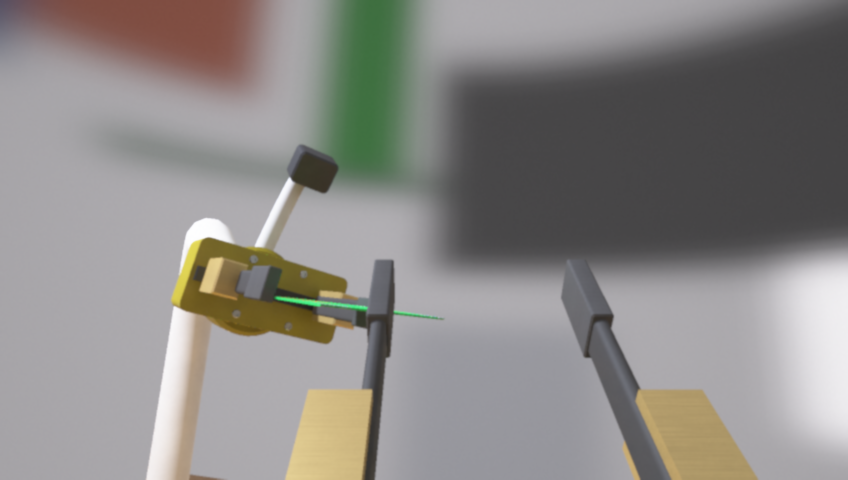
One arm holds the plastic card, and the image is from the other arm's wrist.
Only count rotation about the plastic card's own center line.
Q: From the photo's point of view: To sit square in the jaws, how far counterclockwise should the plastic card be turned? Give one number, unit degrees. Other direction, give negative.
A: -8.3
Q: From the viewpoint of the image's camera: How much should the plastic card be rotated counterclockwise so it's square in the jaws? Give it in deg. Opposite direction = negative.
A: -8.3
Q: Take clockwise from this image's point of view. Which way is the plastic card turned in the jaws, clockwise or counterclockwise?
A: Counterclockwise
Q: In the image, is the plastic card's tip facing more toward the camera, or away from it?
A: Toward
